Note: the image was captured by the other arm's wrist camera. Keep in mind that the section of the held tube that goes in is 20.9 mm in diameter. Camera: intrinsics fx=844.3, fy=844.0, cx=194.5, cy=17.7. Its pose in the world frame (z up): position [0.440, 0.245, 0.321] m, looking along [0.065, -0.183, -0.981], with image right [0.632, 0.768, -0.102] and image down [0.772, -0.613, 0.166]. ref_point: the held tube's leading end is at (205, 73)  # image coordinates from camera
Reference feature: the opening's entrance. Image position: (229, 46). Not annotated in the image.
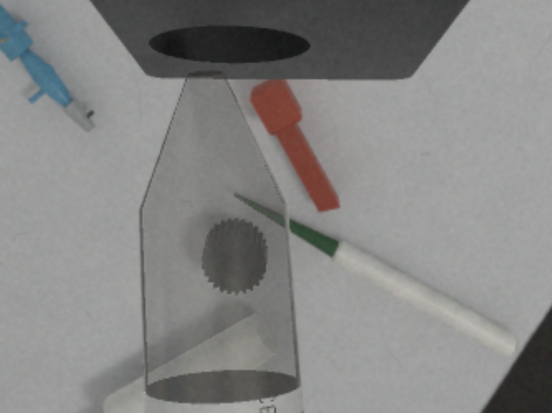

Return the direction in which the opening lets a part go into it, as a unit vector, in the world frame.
[-0.71, 0.56, -0.42]

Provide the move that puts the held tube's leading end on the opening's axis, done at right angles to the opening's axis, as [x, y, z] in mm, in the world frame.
[1.5, 3.3, 1.9]

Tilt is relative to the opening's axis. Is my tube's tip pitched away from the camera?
No.

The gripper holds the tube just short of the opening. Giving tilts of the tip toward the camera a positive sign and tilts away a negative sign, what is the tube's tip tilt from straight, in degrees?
+3°
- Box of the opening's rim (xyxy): [148, 25, 310, 63]
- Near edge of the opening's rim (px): (230, 25)
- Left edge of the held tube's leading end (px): (187, 74)
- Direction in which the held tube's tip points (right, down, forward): [-0.05, -0.97, 0.22]
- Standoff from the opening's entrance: 3.6 mm
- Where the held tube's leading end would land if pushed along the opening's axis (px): (206, 49)
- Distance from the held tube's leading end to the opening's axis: 4.1 mm
